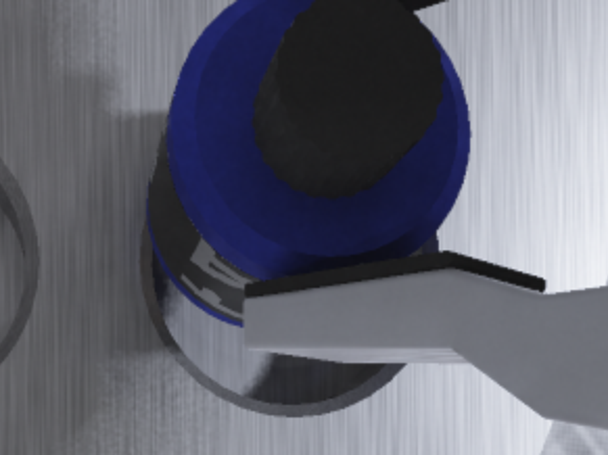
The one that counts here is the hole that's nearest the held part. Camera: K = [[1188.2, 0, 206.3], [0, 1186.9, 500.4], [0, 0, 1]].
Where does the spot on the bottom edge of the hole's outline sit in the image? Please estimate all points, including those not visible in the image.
(292, 403)
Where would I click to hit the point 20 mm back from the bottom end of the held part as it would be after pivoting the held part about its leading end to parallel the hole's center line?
(297, 170)
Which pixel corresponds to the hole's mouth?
(292, 264)
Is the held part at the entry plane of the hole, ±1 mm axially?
No
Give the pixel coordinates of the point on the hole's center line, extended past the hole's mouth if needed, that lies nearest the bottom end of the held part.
(297, 259)
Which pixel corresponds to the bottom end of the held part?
(264, 214)
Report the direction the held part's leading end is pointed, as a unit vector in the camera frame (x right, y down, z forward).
[-0.13, 0.02, 0.99]
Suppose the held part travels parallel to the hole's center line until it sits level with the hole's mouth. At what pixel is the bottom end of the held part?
(260, 220)
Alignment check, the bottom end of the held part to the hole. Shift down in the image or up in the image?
Down
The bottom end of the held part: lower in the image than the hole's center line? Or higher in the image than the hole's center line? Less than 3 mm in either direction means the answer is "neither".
Higher
